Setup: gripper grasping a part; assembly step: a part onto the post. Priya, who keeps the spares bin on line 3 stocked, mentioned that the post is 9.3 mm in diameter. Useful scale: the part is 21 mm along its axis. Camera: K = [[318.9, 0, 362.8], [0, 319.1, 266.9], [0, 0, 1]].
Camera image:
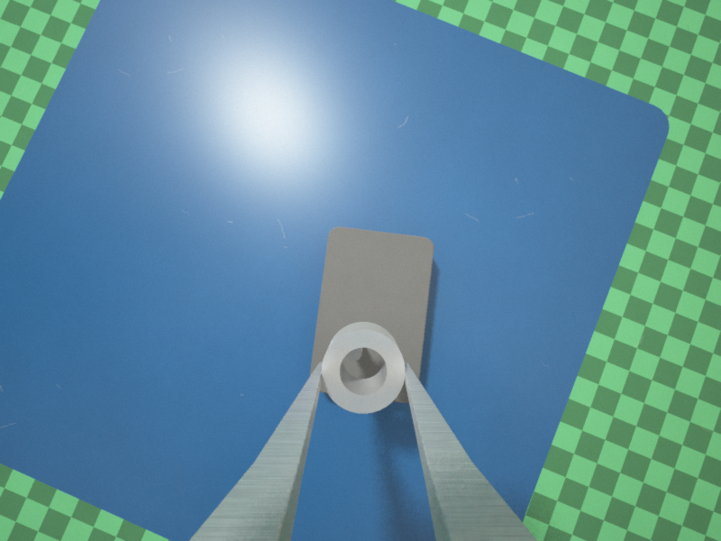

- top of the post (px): (353, 352)
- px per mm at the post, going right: 1.9
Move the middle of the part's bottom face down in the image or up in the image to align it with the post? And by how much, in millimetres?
1.0 mm up
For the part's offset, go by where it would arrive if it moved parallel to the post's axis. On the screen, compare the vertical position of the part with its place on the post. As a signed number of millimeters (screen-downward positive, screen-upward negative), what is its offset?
+1.0 mm
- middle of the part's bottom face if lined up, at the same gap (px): (352, 356)
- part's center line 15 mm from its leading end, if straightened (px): (363, 365)
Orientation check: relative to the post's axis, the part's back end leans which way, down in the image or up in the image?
down
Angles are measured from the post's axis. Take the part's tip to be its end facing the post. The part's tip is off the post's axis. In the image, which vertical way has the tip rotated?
Up
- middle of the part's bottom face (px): (363, 358)
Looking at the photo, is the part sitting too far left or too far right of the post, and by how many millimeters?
Too far right, 5.3 mm
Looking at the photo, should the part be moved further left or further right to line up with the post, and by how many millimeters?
Further left, 5.3 mm
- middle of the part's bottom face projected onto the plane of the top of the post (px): (363, 354)
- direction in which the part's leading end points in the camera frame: [0.00, 0.01, 1.00]
